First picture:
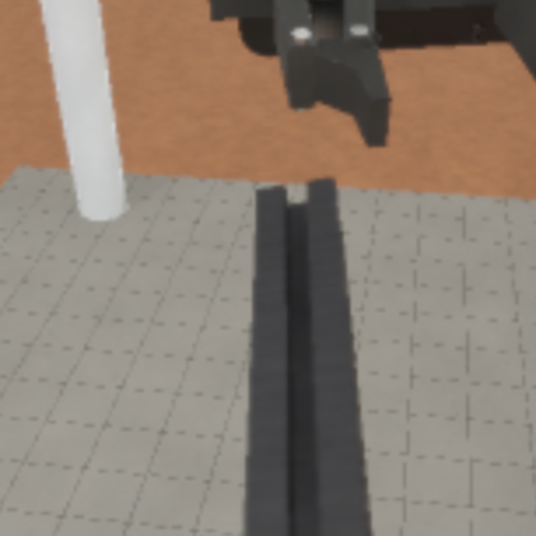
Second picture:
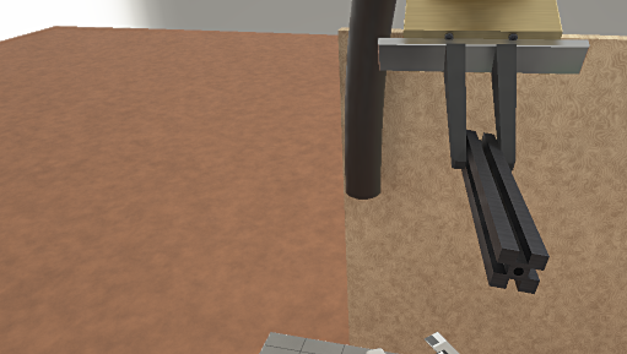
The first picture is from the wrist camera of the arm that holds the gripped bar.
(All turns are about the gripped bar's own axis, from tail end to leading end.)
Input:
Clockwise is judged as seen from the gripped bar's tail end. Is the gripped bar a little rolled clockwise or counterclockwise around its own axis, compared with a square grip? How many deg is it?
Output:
10° counterclockwise
